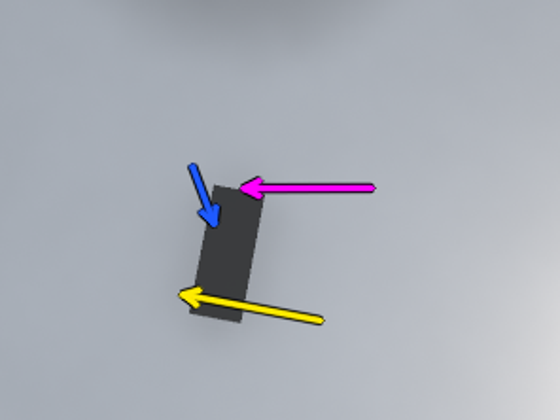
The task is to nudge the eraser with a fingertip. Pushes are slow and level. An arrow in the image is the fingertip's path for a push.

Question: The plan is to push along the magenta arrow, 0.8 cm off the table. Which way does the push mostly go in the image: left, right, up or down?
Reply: left

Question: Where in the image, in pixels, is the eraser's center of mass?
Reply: (227, 254)

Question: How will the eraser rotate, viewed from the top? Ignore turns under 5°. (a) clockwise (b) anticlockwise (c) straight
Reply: b
